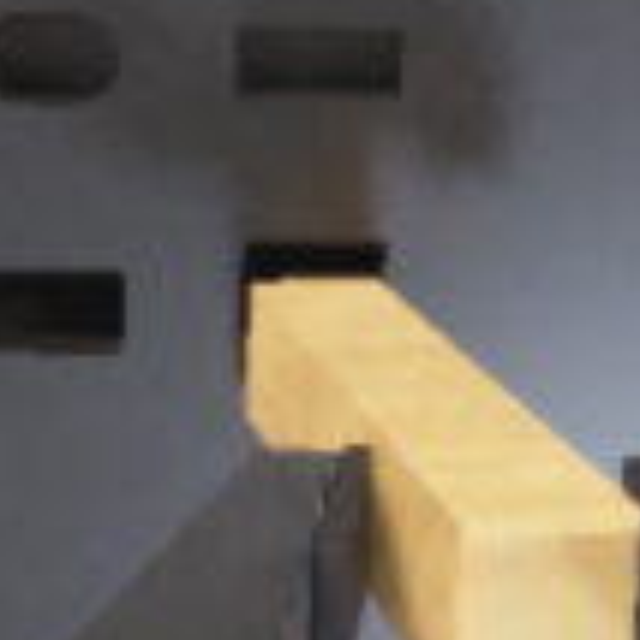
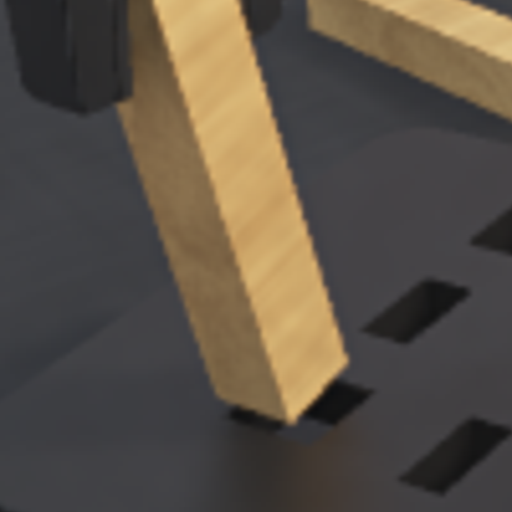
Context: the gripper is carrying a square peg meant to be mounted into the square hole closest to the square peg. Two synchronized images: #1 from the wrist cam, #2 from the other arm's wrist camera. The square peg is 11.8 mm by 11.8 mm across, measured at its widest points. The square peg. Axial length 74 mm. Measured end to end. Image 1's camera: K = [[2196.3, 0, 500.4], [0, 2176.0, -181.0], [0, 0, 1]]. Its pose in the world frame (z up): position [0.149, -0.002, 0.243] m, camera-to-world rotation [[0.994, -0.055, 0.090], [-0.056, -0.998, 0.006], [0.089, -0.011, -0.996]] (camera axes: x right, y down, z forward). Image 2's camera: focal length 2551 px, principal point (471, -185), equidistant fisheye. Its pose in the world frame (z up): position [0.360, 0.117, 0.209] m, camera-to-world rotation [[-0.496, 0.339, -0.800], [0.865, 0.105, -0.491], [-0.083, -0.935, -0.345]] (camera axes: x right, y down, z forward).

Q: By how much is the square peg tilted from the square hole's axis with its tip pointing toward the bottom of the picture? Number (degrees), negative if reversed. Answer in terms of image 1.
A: 0
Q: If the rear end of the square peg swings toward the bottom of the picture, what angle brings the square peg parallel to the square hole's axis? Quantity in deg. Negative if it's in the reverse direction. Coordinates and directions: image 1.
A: 0
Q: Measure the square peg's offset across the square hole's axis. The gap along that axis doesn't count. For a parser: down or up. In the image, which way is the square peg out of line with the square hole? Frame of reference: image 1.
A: down
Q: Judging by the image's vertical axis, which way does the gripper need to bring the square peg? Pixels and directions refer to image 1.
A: Up
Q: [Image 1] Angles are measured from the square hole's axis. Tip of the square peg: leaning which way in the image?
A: Left
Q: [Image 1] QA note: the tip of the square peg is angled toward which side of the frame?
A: Left
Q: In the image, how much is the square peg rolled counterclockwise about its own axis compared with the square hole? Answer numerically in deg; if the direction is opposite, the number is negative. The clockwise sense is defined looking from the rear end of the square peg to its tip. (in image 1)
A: -1
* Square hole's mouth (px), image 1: (312, 313)
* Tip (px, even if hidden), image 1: (311, 344)
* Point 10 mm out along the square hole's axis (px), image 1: (313, 337)
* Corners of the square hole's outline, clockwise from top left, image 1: (245, 244), (383, 245), (379, 381), (242, 381)
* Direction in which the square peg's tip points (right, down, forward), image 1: [-0.28, 0.00, 0.96]
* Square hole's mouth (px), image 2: (300, 404)
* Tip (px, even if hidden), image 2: (283, 384)
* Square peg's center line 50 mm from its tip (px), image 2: (179, 62)
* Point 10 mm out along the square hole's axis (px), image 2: (290, 336)
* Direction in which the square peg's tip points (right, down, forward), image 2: [0.19, 0.85, 0.49]
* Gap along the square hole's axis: 2.2 mm
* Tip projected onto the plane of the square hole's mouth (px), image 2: (285, 398)
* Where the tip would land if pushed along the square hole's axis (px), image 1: (311, 338)
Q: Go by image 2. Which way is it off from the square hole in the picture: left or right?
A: Left
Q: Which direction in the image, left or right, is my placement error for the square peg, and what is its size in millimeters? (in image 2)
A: Left, 1.7 mm
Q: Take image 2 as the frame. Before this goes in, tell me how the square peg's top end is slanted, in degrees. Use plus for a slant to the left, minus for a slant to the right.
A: +8°
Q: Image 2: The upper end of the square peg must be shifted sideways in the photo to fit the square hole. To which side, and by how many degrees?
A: Right, 8°
